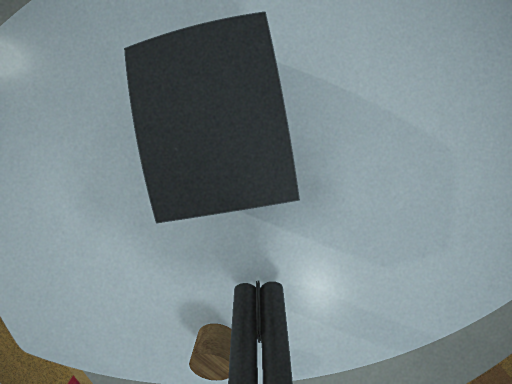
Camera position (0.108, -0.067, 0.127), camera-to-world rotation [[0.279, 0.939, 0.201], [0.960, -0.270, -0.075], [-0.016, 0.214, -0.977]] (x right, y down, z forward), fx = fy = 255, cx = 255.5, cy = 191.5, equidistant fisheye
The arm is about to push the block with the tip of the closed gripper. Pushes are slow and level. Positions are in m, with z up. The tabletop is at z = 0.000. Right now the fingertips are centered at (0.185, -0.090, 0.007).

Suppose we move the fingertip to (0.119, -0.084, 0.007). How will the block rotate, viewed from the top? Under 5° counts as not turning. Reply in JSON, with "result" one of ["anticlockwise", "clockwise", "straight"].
{"result": "straight"}
